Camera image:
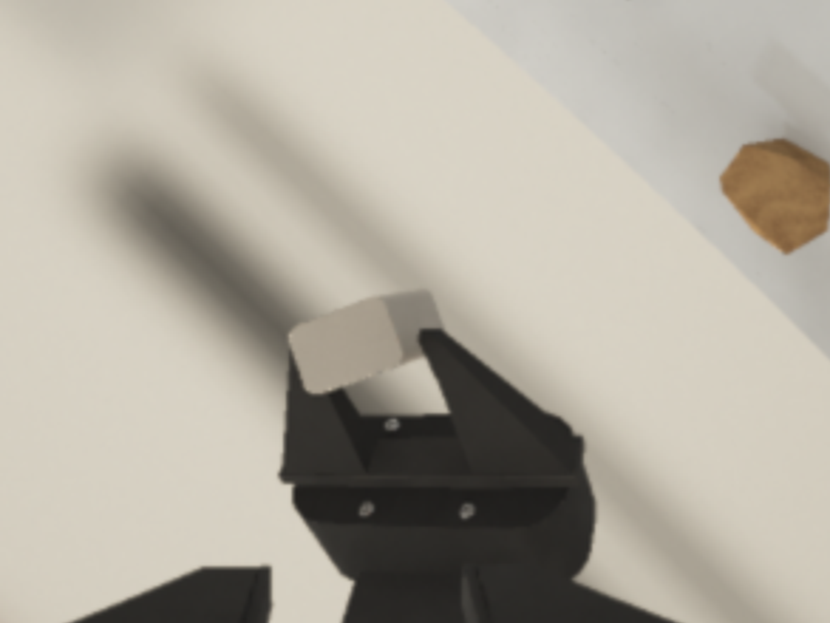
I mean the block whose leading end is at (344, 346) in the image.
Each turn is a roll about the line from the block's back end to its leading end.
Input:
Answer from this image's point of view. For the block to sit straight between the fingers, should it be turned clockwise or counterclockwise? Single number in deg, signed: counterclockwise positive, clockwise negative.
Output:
-16
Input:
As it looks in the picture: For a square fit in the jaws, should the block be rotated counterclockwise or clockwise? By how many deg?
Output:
clockwise, 16°
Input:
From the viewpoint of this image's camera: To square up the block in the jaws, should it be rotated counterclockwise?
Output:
no
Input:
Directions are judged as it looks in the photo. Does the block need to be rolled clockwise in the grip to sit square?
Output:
yes
